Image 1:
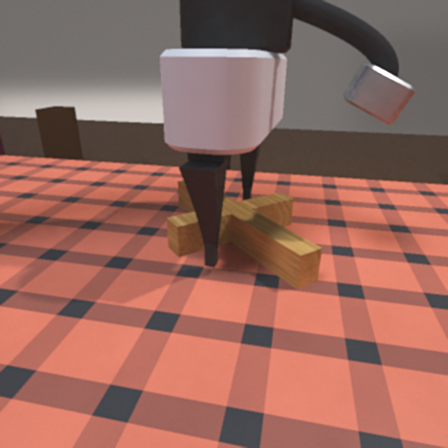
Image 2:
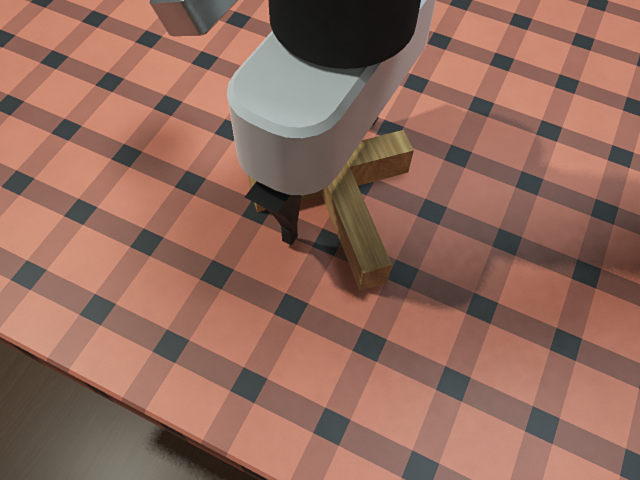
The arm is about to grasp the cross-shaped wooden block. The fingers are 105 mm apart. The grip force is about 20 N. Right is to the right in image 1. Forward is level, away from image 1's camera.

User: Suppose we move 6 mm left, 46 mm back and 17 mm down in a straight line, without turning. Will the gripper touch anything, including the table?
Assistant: Yes
